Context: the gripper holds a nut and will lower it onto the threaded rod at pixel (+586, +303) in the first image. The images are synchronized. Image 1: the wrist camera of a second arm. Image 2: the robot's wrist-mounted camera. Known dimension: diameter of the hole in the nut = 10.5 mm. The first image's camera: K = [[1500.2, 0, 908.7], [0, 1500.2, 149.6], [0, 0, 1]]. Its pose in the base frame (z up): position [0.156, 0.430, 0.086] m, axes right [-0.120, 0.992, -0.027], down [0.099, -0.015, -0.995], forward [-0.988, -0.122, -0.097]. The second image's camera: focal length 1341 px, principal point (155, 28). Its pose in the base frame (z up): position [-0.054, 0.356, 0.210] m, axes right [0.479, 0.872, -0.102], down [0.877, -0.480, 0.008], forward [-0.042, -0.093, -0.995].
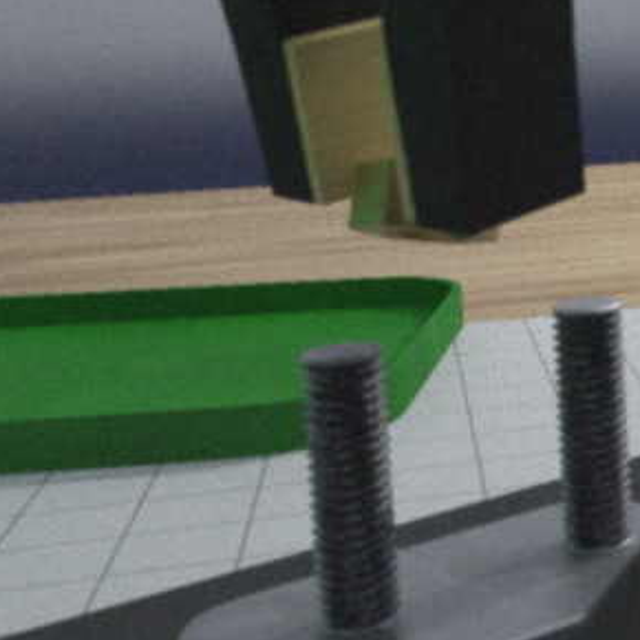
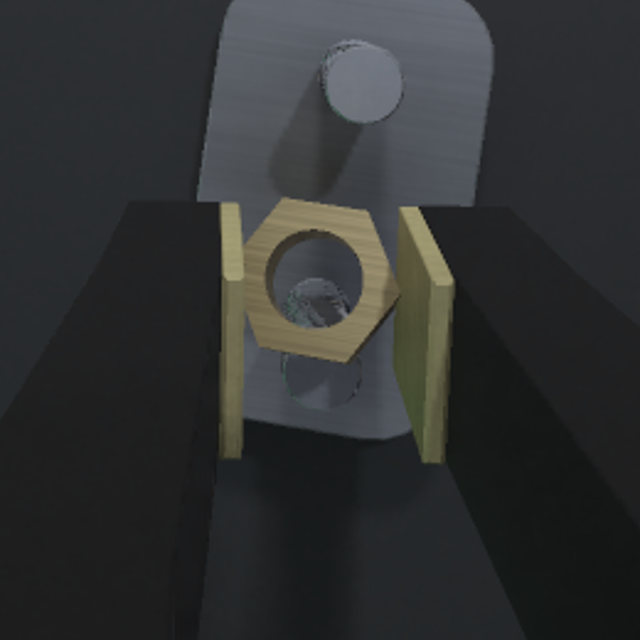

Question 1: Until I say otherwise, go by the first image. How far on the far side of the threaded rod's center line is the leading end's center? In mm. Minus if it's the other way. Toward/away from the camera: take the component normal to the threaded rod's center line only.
-9.5
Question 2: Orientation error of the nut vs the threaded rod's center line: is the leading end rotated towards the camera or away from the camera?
Towards
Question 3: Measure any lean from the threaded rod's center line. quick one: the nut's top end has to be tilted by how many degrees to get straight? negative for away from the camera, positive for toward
+14°
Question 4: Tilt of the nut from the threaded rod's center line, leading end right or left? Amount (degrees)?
Left, 9 deg
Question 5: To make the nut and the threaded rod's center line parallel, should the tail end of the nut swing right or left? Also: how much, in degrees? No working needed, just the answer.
Left, 9 deg
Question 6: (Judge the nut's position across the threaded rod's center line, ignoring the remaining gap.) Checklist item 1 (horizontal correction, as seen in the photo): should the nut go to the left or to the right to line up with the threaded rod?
Right
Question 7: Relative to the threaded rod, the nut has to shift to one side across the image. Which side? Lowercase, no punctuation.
right
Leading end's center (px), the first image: (423, 236)
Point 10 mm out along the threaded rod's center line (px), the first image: (583, 232)
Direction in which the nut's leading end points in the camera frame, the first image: [-0.05, 0.98, -0.18]
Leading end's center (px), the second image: (319, 285)
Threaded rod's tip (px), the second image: (364, 85)
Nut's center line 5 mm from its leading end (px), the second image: (316, 281)
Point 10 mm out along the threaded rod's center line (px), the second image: (369, 89)
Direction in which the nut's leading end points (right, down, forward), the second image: [0.19, 0.26, 0.95]
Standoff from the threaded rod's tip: 12.1 mm
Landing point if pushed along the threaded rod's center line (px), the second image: (317, 265)
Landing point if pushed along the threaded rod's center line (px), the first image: (429, 329)
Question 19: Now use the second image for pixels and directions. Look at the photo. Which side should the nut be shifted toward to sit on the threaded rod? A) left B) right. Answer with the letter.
B
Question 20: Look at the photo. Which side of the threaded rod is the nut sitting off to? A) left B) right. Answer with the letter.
A
